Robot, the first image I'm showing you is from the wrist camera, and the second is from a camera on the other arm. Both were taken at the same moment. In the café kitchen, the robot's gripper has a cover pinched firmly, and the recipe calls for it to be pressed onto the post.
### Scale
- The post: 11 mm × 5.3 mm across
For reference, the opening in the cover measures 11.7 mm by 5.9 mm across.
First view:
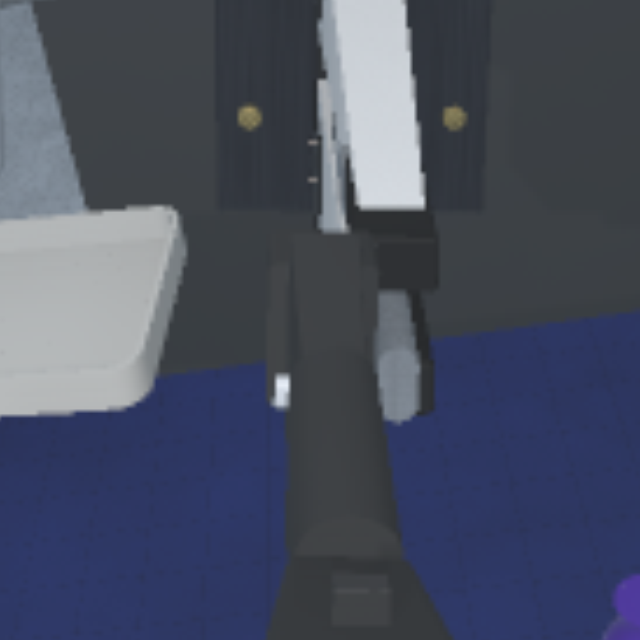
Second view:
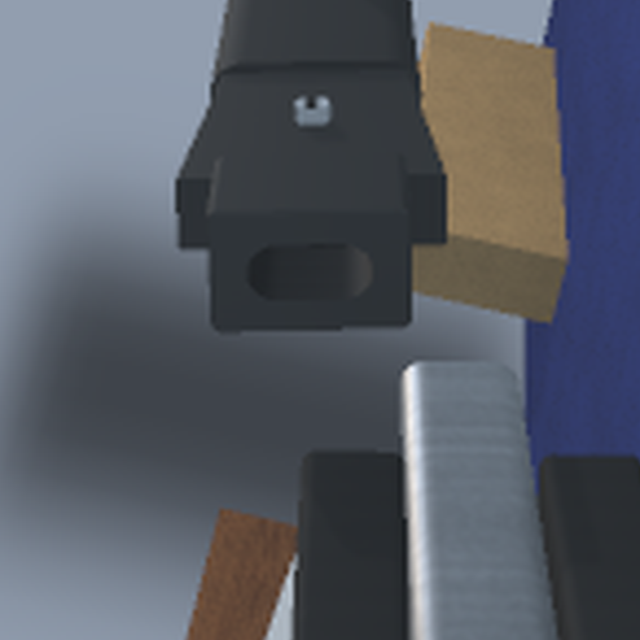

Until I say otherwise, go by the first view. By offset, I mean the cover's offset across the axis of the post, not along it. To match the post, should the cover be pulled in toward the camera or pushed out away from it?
Pushed out
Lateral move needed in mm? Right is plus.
9.0 mm
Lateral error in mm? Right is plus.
-9.0 mm
